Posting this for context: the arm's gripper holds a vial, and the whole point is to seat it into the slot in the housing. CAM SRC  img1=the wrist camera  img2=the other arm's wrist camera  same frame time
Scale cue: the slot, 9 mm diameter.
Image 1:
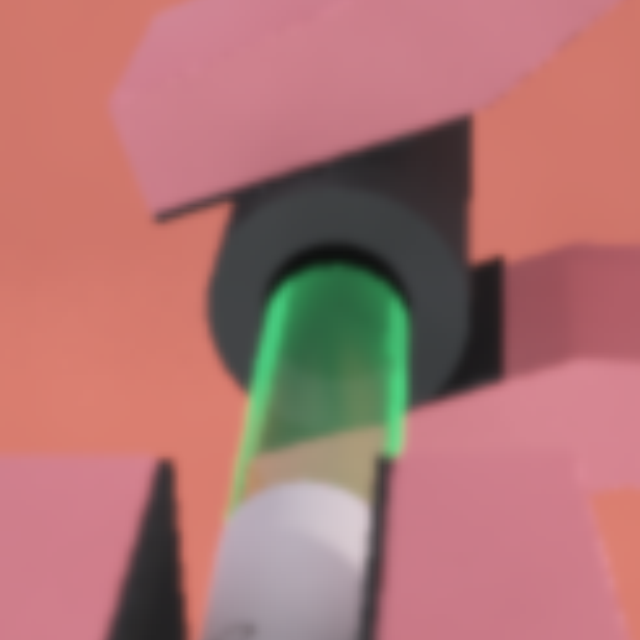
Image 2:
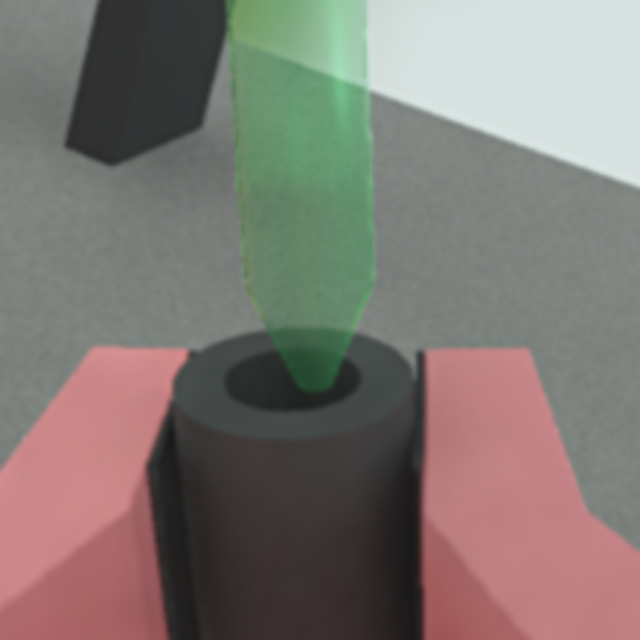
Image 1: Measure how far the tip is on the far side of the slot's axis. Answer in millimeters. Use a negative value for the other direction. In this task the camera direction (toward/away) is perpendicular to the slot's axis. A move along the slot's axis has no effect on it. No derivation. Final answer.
-1.8

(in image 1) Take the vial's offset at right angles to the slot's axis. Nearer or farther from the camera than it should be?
nearer

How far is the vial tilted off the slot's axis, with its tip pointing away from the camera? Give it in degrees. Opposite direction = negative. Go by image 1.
0

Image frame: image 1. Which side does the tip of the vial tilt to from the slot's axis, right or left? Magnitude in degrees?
0°
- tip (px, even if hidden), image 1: (343, 285)
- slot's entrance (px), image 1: (336, 312)
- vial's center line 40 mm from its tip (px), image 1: (298, 622)
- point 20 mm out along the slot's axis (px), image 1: (313, 460)
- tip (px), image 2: (314, 384)
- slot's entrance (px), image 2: (292, 378)
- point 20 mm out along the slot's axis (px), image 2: (276, 78)
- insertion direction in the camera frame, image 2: [0.02, 0.97, 0.23]
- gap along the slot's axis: 0.2 mm
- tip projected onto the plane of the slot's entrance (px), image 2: (315, 386)
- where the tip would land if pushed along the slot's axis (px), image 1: (343, 284)

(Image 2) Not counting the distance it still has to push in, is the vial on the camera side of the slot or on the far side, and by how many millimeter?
On the camera side, 1.2 mm.

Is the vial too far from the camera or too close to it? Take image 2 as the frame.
Too close to the camera, by 1.2 mm.
